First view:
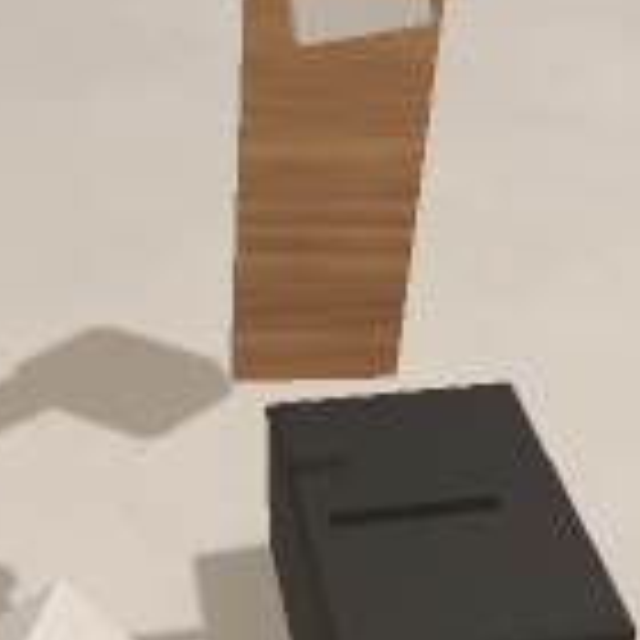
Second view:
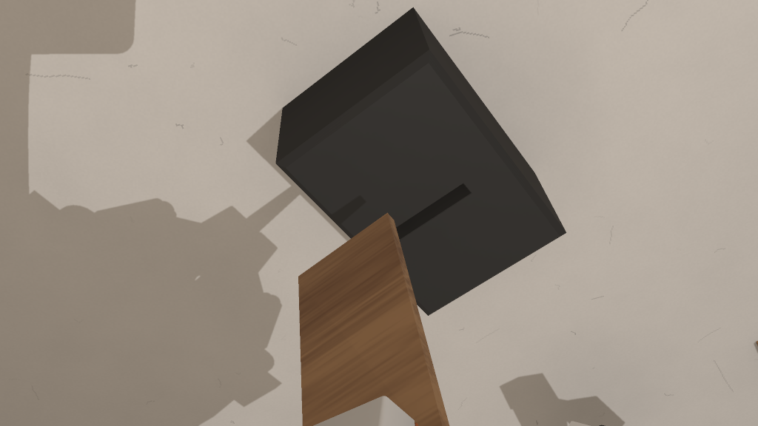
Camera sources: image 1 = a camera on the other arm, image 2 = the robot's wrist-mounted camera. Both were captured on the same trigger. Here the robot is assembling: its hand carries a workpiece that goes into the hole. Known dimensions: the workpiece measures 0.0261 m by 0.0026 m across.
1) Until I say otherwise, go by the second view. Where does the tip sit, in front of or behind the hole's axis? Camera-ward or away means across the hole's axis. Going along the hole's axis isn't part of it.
In front
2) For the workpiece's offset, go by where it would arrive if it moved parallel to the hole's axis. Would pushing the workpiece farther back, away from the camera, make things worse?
No
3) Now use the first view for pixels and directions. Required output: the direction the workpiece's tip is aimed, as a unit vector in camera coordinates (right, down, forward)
[-0.09, 0.78, 0.62]
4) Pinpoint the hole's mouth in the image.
(414, 510)
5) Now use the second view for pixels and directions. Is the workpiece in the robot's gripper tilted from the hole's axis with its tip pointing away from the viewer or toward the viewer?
Away
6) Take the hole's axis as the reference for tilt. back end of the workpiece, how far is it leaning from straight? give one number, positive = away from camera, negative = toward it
-2°
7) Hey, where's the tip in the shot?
(345, 248)
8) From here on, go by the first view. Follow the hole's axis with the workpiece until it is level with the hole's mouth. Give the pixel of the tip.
(313, 461)
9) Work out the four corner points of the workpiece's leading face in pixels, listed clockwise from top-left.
(230, 373), (392, 369), (395, 378), (232, 382)
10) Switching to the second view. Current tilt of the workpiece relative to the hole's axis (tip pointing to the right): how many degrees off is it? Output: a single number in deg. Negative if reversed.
-3
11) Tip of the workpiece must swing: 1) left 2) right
2
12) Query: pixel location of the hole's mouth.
(422, 217)
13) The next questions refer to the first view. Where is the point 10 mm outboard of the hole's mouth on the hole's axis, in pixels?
(418, 460)
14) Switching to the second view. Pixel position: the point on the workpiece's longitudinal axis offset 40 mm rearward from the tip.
(362, 372)
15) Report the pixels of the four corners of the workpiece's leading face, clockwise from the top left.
(298, 275), (387, 212), (393, 219), (305, 282)
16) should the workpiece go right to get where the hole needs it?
yes
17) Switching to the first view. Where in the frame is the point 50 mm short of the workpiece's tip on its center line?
(339, 61)
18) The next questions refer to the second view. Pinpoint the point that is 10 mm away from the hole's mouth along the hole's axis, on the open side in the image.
(428, 240)
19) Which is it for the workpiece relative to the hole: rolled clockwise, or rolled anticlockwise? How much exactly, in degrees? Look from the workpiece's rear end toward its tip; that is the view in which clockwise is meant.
0°
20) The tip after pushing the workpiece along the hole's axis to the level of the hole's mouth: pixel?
(343, 208)
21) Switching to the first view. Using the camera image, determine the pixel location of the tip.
(313, 376)
